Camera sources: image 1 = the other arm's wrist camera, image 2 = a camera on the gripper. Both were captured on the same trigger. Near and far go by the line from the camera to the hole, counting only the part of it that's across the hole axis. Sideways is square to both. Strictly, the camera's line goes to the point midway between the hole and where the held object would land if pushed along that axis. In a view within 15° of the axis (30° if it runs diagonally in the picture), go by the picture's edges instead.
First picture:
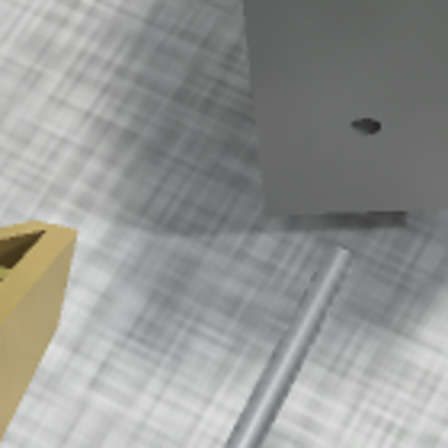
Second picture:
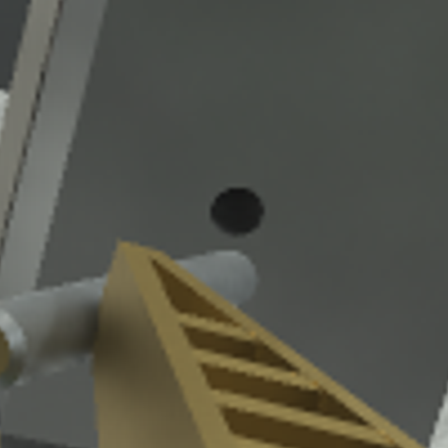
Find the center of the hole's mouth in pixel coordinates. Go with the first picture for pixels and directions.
[365, 127]
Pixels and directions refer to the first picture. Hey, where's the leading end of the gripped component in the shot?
[341, 254]
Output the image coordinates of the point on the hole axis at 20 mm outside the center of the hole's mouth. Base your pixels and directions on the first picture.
[370, 231]
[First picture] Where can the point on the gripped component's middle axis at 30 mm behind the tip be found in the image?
[269, 394]
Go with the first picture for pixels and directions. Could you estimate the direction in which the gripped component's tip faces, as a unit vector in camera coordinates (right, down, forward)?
[0.36, -0.71, 0.61]
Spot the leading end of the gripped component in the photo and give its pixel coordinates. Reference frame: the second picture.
[229, 278]
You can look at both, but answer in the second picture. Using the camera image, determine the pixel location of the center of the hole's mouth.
[237, 211]
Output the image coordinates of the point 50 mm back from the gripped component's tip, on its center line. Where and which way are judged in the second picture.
[76, 322]
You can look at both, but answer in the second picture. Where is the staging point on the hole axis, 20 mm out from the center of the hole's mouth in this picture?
[267, 285]
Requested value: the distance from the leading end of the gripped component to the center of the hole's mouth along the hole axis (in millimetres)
25 mm
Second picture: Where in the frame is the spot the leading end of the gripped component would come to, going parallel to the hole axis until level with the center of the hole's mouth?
[196, 186]
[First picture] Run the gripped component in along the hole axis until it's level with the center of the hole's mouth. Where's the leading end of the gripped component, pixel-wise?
[336, 122]
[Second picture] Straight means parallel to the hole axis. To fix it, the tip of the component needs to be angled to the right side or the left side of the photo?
It needs to be angled to the left side.
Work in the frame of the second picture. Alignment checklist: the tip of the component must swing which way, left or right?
left
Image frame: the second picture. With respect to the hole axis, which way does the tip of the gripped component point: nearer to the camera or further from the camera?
further
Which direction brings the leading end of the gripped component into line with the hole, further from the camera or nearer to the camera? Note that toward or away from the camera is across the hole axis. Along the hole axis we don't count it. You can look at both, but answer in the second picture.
further
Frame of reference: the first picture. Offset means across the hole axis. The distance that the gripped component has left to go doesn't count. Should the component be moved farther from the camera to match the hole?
Yes
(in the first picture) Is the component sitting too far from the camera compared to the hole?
No
